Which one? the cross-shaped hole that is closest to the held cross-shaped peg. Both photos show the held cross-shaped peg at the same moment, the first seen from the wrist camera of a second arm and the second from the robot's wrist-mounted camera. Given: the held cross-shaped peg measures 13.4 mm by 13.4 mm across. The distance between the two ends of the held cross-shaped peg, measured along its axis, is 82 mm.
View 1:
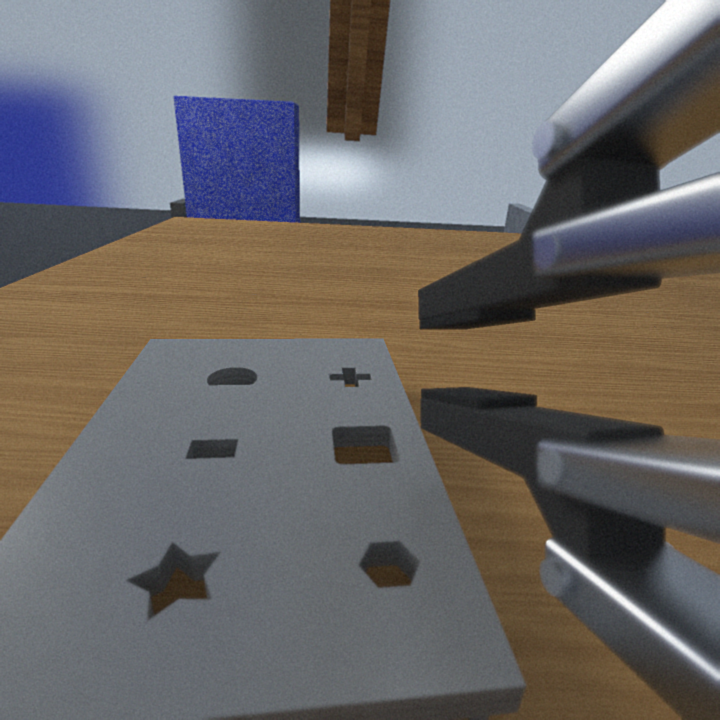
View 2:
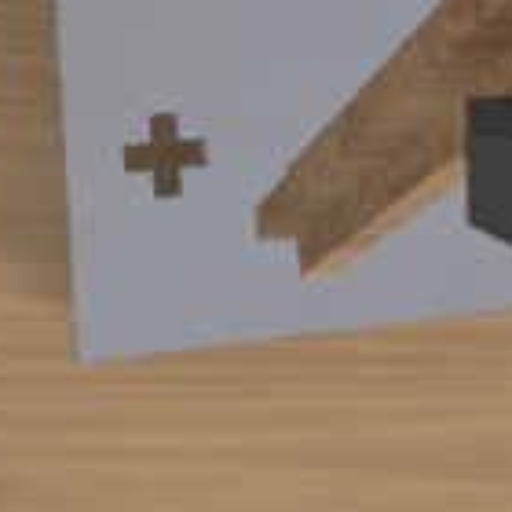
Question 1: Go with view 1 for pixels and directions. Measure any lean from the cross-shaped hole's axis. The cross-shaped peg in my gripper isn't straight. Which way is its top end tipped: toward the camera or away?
Toward the camera.
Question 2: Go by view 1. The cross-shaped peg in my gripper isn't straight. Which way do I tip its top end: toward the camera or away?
Away from the camera.
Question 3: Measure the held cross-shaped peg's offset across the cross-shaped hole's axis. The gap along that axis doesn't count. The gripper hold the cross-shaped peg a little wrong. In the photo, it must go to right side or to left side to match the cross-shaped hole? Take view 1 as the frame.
Right side
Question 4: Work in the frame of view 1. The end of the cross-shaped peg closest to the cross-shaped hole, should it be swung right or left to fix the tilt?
It should be swung right.
